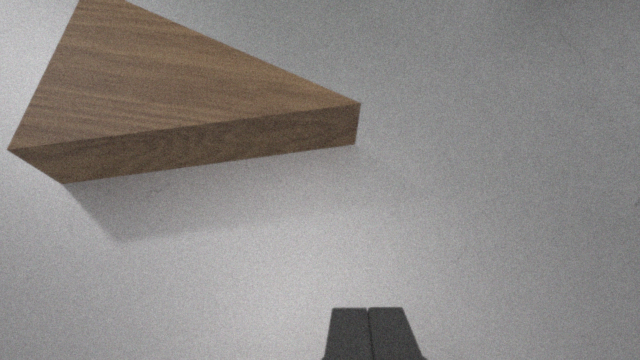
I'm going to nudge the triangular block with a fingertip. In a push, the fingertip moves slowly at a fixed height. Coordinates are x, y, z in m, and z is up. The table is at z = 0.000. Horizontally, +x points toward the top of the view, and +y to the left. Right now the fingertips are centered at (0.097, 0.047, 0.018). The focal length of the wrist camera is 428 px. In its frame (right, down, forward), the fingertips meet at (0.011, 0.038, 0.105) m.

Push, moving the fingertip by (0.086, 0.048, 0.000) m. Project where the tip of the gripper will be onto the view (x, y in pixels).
(204, 50)

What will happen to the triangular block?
It slides, and turns counterclockwise by about 45° (seen from above).

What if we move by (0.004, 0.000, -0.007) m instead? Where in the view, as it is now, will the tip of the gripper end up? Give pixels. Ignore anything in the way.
(362, 319)
